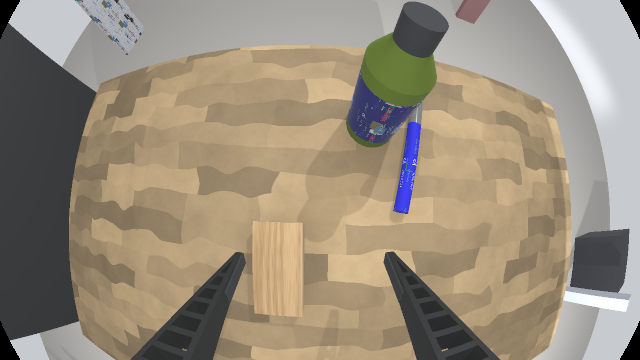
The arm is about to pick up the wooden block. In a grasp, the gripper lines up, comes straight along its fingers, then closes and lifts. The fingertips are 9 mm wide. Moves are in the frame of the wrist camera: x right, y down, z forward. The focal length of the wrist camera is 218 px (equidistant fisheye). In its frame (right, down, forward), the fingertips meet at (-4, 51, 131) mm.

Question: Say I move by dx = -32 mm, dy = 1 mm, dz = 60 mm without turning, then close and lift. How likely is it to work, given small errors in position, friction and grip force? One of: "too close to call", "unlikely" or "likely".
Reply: likely
